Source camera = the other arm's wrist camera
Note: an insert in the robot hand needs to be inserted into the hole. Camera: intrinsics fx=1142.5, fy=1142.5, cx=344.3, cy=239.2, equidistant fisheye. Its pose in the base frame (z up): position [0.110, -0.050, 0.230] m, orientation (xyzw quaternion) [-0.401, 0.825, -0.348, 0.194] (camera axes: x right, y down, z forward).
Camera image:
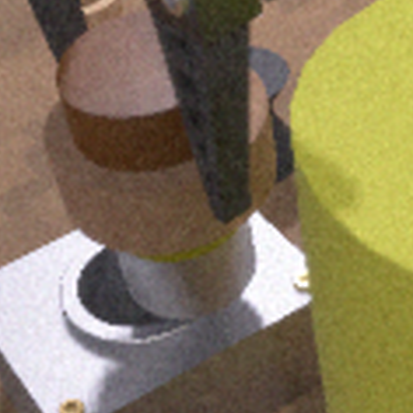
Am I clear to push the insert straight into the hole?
Not yet. Tilt the insert's rear end 2.3° right, pivoting on its tip. Move the insert 12.6 mm left and 8.5 mm away from the camera. Then guide it straight in.
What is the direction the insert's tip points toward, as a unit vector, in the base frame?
[0.02, -0.05, -1.00]
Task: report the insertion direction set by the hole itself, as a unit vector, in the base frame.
[0.00, 0.00, -1.00]
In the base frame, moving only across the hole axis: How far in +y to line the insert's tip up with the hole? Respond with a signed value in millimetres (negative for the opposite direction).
8.4
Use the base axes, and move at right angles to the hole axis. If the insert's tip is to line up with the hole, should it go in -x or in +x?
+x
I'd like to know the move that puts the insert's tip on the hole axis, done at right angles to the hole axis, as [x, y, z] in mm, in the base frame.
[12.6, 8.4, 0.0]
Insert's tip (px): (191, 271)
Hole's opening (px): (140, 279)
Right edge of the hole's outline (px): (203, 266)
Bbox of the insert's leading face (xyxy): [130, 226, 254, 319]
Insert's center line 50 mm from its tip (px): (152, 105)
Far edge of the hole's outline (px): (132, 236)
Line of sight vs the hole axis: 46.4°
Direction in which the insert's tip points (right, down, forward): [0.07, 0.70, 0.71]
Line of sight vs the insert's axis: 44.3°
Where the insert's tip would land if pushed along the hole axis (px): (195, 292)
